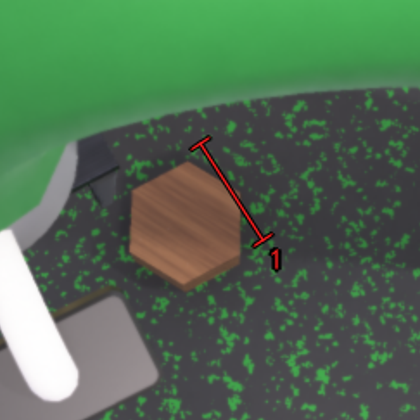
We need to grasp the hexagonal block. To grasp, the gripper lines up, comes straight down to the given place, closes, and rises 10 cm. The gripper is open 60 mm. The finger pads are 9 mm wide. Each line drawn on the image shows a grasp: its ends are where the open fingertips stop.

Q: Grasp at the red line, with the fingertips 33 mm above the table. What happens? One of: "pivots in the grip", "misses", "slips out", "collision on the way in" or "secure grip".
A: misses
